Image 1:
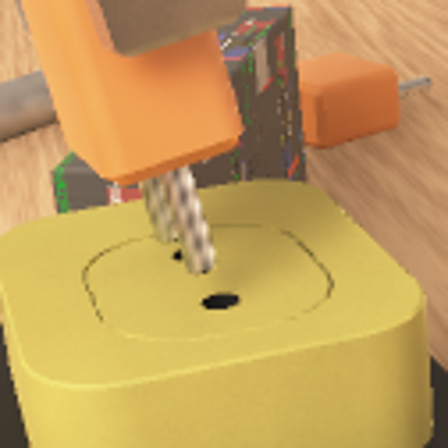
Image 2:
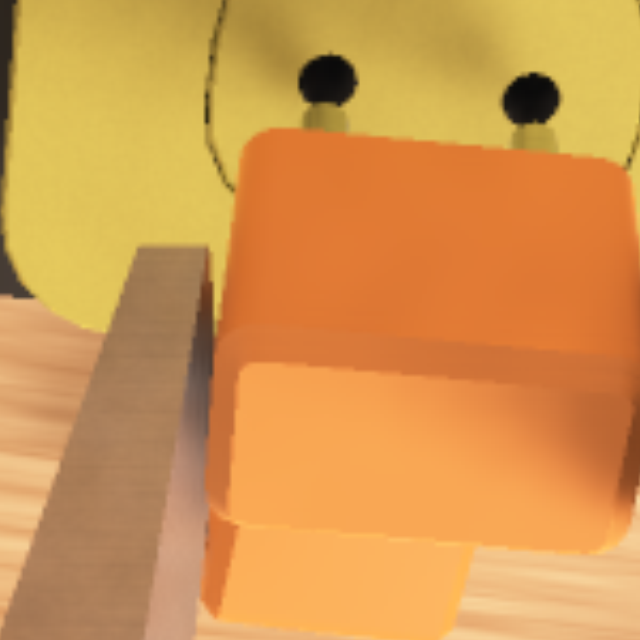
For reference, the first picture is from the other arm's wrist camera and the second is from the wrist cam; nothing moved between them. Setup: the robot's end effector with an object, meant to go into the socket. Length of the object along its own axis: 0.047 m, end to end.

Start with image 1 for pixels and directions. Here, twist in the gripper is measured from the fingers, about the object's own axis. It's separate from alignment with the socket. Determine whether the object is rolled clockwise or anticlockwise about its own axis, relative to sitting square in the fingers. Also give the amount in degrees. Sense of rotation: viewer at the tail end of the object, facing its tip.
Clockwise, 6°
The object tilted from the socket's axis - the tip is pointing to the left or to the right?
Right
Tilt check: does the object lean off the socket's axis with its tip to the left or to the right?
Right
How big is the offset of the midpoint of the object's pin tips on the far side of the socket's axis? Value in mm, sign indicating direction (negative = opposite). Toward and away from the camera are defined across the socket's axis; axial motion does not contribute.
0
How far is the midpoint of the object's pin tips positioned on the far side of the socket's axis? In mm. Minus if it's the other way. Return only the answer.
0
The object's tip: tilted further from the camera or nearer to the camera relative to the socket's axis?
Nearer
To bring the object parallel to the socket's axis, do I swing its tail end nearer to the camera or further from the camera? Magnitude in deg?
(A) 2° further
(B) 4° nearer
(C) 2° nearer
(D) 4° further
B
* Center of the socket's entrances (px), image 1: (204, 276)
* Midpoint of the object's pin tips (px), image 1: (186, 253)
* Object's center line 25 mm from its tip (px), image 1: (135, 85)
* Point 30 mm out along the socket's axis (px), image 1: (181, 72)
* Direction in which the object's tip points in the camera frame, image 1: [0.26, 0.92, 0.29]
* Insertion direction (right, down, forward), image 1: [0.09, 0.93, 0.36]
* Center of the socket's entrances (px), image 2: (430, 91)
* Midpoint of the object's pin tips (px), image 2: (429, 130)
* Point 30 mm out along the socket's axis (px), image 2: (475, 236)
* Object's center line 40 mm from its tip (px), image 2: (427, 405)
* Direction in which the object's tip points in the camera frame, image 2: [0.02, -0.58, 0.82]
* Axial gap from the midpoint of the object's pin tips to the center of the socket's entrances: 4 mm
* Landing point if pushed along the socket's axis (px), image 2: (424, 113)
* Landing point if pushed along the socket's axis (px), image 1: (189, 279)
